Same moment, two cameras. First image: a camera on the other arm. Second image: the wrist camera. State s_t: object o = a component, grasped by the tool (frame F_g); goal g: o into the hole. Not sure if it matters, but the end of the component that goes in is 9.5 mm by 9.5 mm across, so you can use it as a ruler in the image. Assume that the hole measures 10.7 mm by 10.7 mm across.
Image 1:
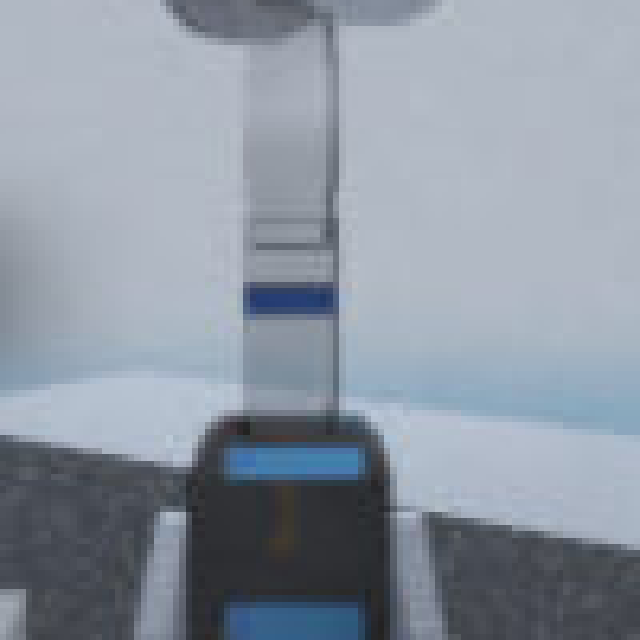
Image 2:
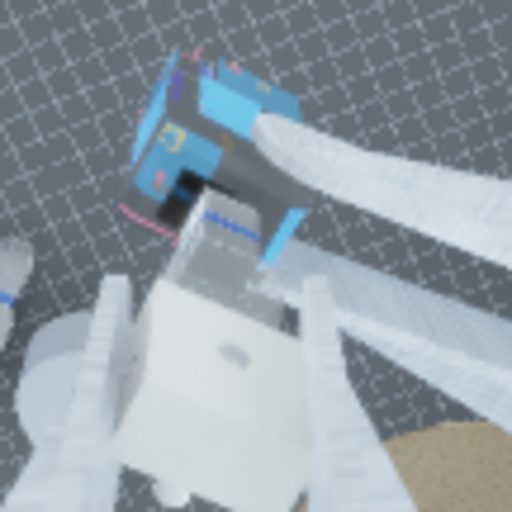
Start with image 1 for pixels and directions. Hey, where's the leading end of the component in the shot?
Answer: (288, 430)
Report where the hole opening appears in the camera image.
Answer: (285, 425)
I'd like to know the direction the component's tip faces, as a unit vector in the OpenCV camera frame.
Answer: [0.00, 1.00, 0.04]
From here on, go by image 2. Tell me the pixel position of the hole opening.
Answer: (196, 206)
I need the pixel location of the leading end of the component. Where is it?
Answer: (219, 216)
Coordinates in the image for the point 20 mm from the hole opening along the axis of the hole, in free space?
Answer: (192, 257)
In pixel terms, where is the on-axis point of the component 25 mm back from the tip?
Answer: (217, 282)
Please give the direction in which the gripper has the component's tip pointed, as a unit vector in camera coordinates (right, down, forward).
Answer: [0.01, -0.30, 0.95]
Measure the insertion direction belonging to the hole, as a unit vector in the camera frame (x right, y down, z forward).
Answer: [0.01, -0.30, 0.95]
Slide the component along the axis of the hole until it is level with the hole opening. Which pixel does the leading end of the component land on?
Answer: (219, 215)
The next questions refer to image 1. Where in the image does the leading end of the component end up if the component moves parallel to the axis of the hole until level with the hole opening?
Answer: (288, 432)
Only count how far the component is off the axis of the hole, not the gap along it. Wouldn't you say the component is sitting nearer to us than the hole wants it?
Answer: Yes
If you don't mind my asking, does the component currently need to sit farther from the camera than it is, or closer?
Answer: farther
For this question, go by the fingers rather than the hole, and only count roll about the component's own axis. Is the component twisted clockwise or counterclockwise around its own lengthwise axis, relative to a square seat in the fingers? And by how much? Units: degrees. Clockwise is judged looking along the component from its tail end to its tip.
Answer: 25° clockwise
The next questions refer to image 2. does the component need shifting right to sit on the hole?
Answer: no
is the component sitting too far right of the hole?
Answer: yes
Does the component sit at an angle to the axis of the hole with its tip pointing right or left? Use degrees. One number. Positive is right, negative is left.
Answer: 0
